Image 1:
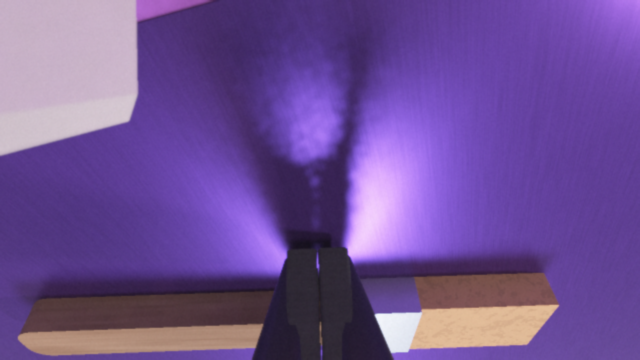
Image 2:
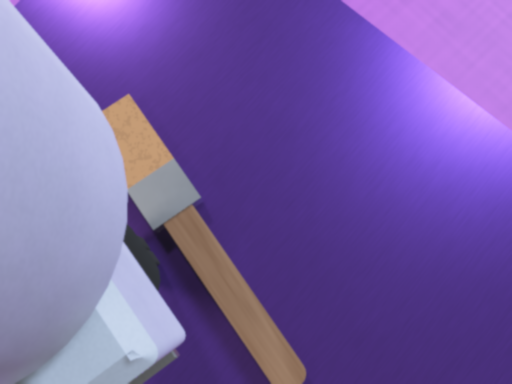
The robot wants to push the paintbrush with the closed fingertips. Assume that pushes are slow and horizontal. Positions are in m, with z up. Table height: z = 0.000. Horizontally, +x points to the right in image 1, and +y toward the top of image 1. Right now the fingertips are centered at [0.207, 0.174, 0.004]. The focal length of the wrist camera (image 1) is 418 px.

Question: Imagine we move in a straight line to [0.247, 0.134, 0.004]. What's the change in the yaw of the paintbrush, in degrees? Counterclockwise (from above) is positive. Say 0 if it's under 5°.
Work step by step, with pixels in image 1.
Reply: The push goes from [317, 263] to [425, 319].
In image 1, it goes mostly right.
The center of mass is at [316, 318]. Projected to the push's height, it's at [316, 313].
The push's line passes above the center of mass.
Pushing right, above the center of mass, turns it clockwise.
Answer: -17
